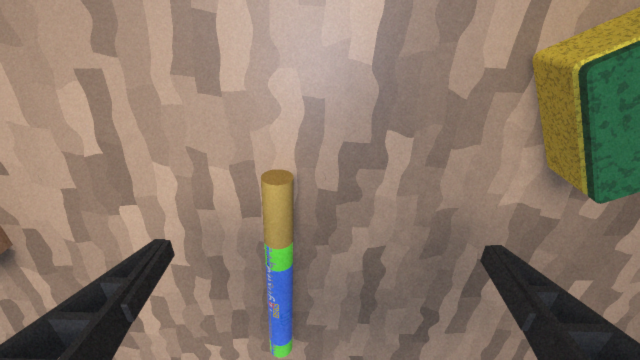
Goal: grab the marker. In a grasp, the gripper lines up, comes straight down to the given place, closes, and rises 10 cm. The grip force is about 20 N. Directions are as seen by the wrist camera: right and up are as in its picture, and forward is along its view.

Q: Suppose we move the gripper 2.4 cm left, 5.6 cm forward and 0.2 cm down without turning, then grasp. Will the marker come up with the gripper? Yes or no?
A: No

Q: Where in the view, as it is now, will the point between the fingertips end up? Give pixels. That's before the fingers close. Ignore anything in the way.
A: (276, 229)

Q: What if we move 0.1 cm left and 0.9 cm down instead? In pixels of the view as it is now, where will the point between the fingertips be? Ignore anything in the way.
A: (322, 275)

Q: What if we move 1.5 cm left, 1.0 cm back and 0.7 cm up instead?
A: (276, 234)
